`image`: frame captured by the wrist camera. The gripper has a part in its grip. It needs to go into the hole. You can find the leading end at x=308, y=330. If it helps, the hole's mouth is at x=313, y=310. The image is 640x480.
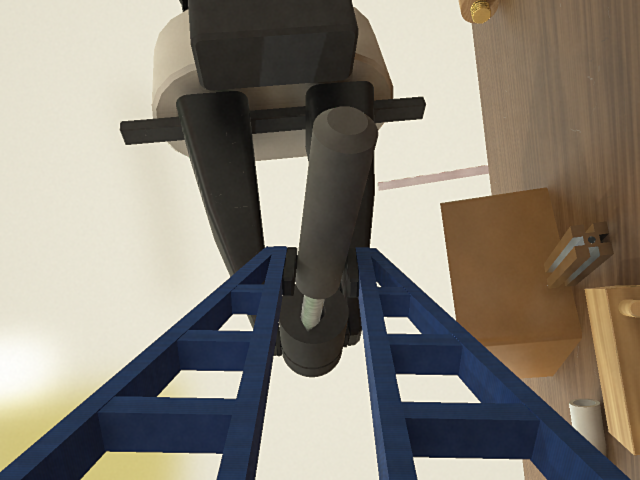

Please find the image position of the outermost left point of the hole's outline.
x=301, y=310

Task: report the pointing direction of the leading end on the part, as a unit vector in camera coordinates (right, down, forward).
[-0.10, 0.57, 0.81]

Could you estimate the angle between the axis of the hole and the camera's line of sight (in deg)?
26°

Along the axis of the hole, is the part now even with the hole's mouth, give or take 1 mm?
yes

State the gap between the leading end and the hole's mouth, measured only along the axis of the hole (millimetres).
0.2 mm

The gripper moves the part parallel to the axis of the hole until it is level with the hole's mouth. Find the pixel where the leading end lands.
x=308, y=330

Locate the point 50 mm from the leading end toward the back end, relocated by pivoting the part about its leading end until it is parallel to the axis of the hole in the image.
x=310, y=225

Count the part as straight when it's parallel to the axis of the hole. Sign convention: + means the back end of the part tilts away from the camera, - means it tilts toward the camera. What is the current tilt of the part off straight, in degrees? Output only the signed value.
+2

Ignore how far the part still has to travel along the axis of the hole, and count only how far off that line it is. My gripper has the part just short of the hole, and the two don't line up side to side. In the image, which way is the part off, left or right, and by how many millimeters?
Left, 1.3 mm

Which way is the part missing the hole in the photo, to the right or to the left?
It's missing it to the left.

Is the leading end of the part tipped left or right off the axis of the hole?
left

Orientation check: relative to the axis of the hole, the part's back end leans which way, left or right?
right

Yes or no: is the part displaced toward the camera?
Yes

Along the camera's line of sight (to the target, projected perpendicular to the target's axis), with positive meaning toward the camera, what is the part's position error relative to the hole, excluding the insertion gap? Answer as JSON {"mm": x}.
{"mm": 6.0}
